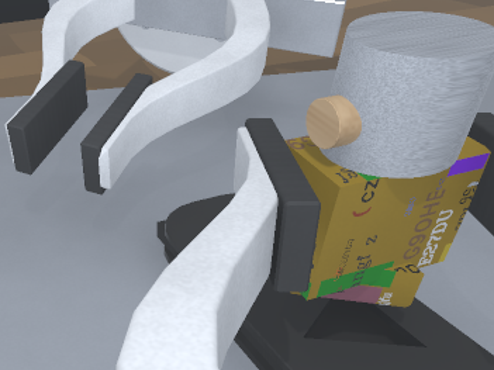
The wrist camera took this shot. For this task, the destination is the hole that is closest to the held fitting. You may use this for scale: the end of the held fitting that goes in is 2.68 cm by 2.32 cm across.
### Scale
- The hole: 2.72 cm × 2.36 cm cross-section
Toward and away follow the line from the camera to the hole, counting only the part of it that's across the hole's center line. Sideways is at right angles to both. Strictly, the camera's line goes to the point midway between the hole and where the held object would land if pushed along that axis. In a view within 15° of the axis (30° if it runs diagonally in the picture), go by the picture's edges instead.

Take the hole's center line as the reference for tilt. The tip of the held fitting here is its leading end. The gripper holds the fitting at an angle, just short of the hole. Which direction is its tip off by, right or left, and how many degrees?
Left, 4.1 degrees
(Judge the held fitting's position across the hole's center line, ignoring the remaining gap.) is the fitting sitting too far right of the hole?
no
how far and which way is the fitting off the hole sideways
5.1 mm left
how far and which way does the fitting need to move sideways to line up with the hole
5.1 mm right
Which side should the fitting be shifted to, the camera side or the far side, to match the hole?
The camera side, 2.9 mm.
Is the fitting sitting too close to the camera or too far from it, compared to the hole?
Too far
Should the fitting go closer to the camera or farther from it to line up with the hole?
Closer
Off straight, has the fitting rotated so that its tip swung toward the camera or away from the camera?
Away from the camera
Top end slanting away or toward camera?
toward
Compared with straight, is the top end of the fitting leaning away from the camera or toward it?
Toward
